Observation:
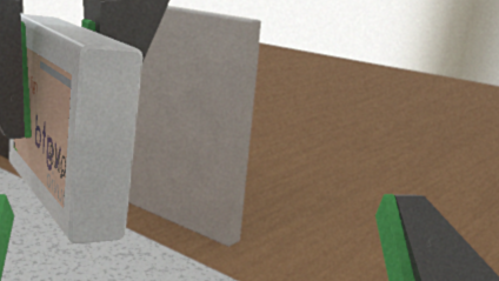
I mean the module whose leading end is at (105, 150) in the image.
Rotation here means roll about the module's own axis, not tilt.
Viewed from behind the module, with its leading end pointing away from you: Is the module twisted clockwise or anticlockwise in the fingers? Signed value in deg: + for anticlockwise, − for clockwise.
+5
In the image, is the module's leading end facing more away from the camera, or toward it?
Toward
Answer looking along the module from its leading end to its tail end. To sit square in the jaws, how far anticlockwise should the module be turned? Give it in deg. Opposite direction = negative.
+5
